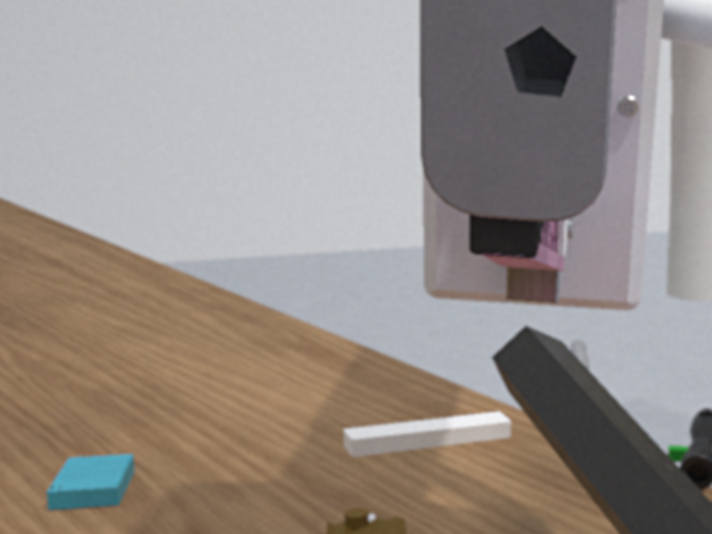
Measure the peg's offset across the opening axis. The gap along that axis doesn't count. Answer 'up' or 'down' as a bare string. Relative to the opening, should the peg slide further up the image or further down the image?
up
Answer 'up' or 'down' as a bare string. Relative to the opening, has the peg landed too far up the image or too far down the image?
down
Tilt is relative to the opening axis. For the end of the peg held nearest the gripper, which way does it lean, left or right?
right
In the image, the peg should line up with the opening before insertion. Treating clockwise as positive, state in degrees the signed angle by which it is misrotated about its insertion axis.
-6°
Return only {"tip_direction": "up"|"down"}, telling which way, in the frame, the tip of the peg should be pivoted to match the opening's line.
{"tip_direction": "down"}
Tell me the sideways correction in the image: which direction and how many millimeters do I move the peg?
Right, 3.0 mm
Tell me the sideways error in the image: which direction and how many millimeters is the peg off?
Left, 3.0 mm
